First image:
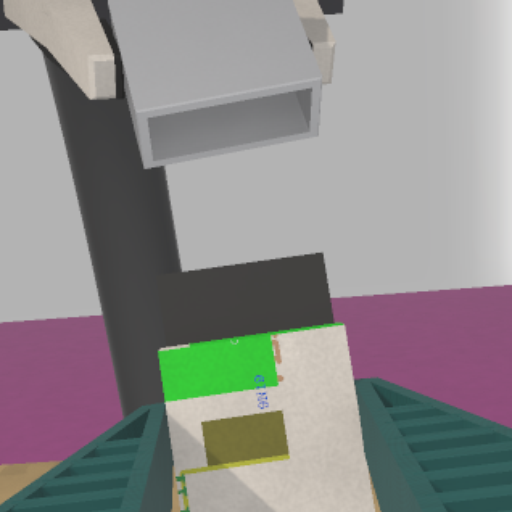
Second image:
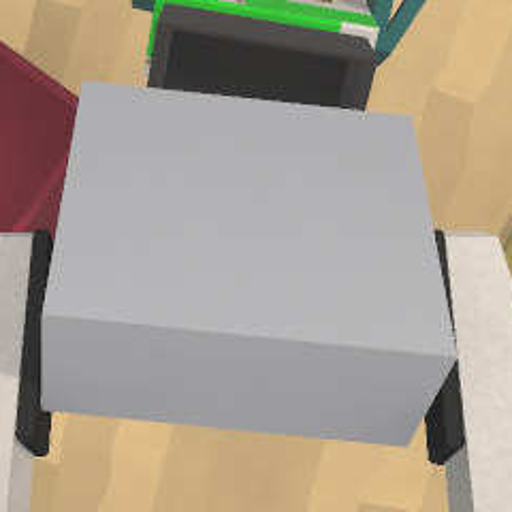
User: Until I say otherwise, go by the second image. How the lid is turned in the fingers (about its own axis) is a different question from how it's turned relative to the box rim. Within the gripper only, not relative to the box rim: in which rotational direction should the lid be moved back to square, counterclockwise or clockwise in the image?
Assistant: Counterclockwise
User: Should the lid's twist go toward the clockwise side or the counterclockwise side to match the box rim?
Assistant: clockwise
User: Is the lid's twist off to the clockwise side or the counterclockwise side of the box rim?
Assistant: counterclockwise
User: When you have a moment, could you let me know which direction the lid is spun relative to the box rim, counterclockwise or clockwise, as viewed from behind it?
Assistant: Counterclockwise
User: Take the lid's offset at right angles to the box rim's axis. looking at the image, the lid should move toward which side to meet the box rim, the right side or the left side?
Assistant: the right side
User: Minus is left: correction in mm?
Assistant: 2.6 mm
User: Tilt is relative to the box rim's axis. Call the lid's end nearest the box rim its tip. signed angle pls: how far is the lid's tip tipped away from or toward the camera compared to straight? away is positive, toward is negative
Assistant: -23°
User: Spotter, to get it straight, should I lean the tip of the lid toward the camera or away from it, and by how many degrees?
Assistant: Away from the camera, 23°
